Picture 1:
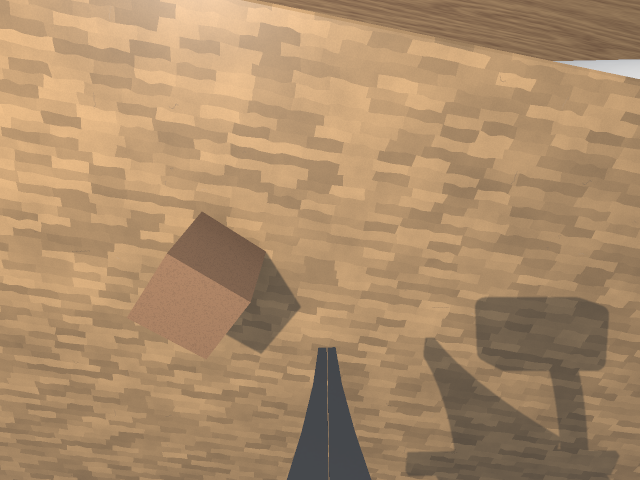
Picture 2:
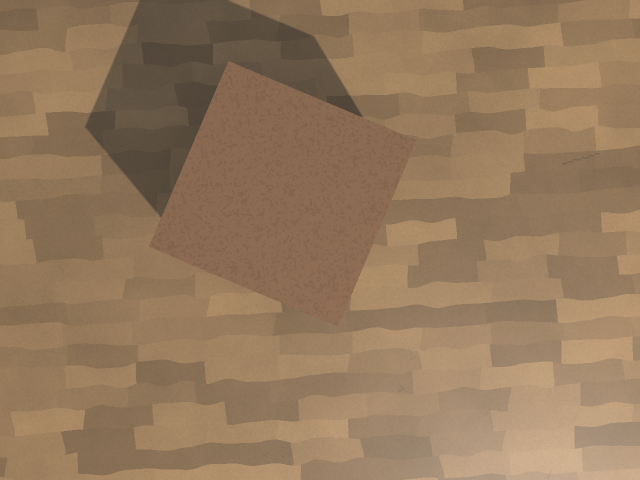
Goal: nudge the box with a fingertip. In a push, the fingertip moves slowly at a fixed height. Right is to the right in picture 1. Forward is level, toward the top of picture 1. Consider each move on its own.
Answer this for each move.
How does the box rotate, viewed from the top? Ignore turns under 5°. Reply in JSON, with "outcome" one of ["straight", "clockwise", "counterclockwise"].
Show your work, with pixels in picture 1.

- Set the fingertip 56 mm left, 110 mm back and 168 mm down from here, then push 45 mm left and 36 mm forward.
Center of mass: (203, 281)
Path: (259, 323) to (203, 288)
Looking along the push, its line passes 24 mm left of the center of mass.
Pushing on the left turns it clockwise.
Answer: {"outcome": "clockwise"}

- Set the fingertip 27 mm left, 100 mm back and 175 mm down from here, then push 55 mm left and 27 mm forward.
Center of mass: (203, 281)
Path: (293, 309) to (228, 282)
Looking along the push, its line passes 15 mm left of the center of mass.
Pushing on the left turns it clockwise.
Answer: {"outcome": "clockwise"}

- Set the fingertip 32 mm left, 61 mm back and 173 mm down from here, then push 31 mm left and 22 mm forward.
Center of mass: (203, 281)
Path: (285, 271) to (246, 246)
Looking along the push, its line passes 28 mm right of the center of mass.
Pushing on the right turns it counterclockwise.
Answer: {"outcome": "counterclockwise"}
